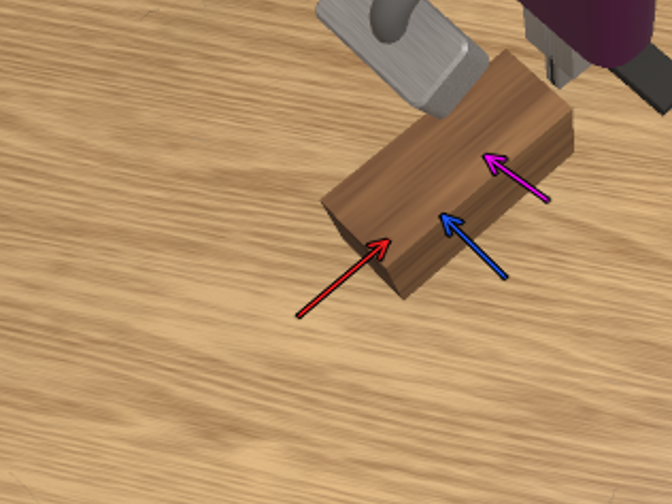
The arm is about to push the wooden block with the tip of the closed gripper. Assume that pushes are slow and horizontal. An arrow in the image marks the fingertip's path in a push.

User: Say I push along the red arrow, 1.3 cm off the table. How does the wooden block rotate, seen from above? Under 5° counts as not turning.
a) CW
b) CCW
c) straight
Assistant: c
